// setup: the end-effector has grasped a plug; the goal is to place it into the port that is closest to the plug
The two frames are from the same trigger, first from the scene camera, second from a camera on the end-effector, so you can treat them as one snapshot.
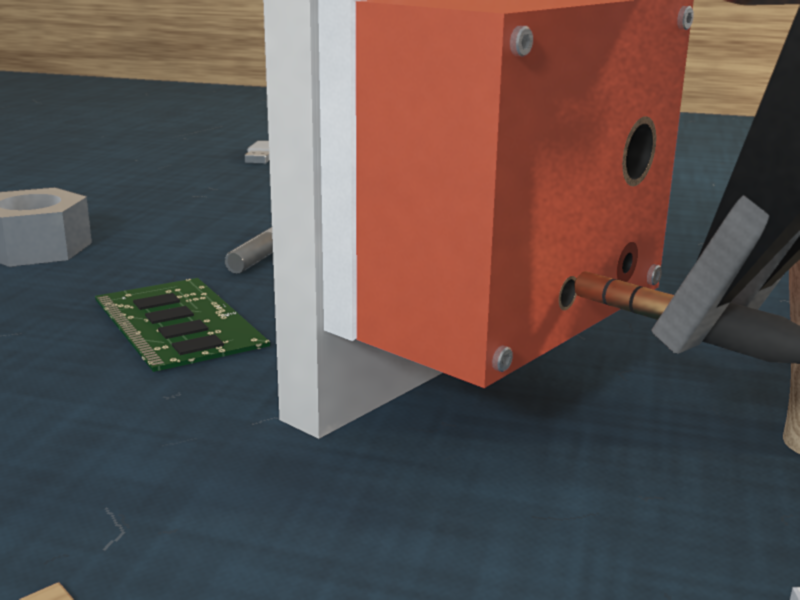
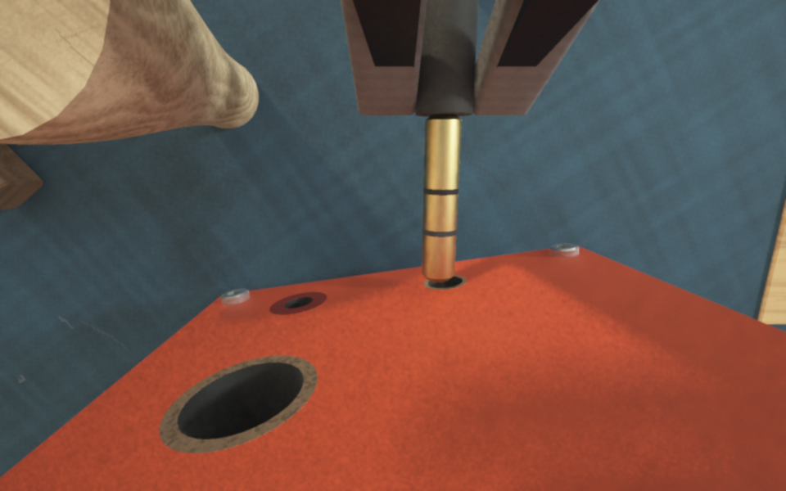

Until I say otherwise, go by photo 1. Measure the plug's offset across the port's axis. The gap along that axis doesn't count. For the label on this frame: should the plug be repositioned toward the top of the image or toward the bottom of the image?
Bottom

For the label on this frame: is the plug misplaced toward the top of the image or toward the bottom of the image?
Top

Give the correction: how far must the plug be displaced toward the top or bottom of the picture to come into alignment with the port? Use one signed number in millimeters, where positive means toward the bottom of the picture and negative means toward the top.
+3.1 mm

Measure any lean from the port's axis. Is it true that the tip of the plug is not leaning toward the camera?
Yes
